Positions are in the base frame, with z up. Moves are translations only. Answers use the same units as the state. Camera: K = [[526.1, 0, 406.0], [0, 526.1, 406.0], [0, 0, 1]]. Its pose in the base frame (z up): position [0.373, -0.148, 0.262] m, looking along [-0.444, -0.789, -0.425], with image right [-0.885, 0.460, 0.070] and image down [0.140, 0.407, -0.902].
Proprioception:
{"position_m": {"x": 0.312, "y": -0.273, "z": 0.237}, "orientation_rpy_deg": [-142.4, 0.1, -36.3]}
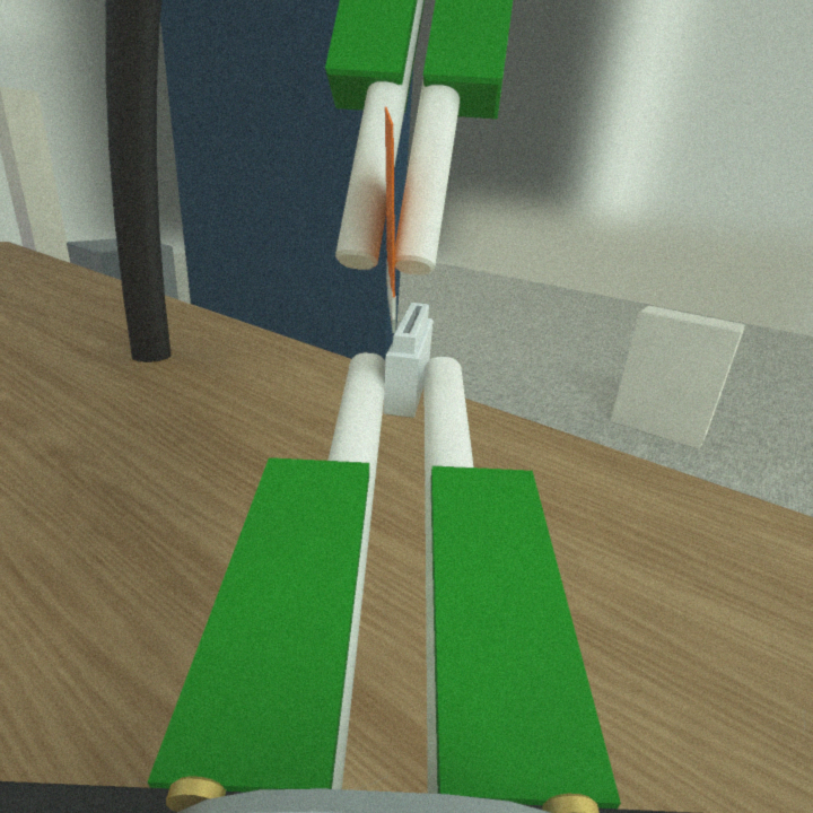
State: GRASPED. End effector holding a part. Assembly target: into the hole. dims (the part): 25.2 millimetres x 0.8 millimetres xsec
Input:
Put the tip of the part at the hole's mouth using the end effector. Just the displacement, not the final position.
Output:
{"x": -0.008, "y": -0.001, "z": -0.003}
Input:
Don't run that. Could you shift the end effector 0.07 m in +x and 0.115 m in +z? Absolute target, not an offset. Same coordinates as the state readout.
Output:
{"x": 0.382, "y": -0.273, "z": 0.352}
